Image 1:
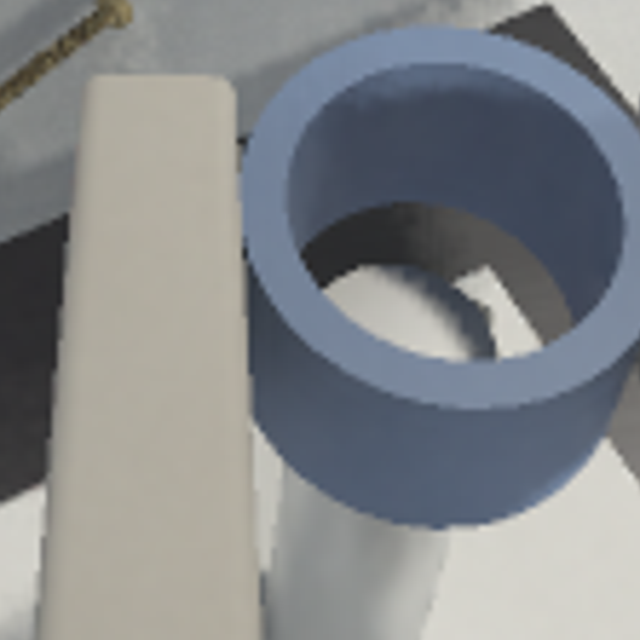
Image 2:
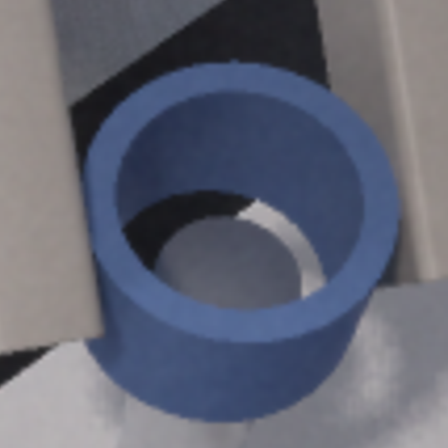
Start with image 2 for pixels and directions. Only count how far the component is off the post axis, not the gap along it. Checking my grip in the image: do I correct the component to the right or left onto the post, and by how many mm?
Right, 1.3 mm
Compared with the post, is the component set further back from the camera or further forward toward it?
Further forward
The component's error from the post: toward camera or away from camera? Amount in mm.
Toward camera, 1.9 mm.
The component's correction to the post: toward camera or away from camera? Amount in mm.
Away from camera, 1.9 mm.
